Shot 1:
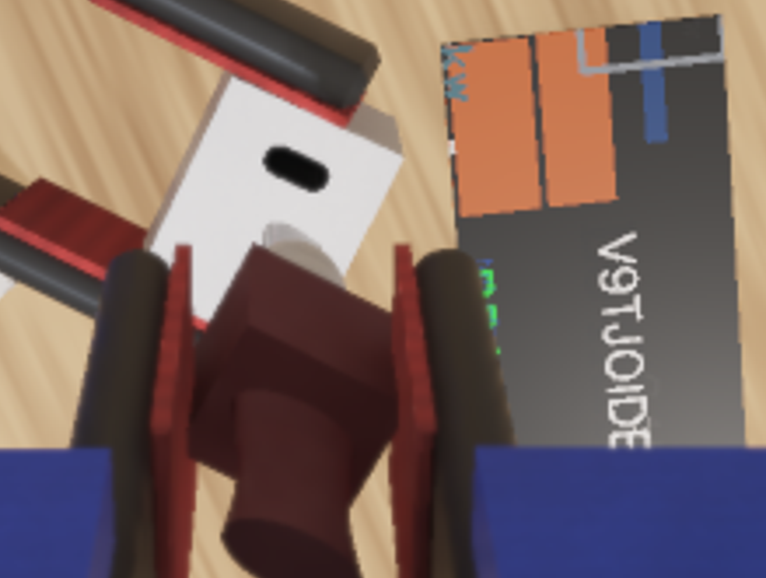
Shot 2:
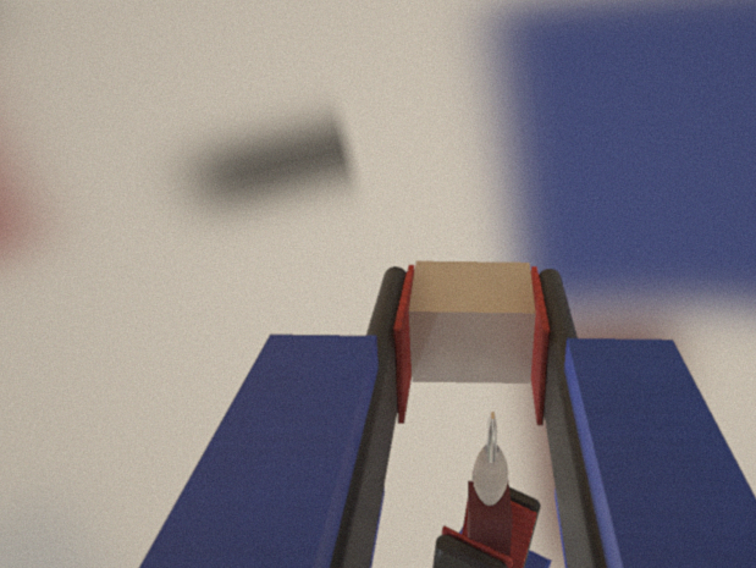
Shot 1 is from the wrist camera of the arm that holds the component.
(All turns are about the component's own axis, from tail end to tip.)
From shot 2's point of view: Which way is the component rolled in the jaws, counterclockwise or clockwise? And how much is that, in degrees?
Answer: 28° counterclockwise

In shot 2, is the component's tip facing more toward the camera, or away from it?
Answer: toward
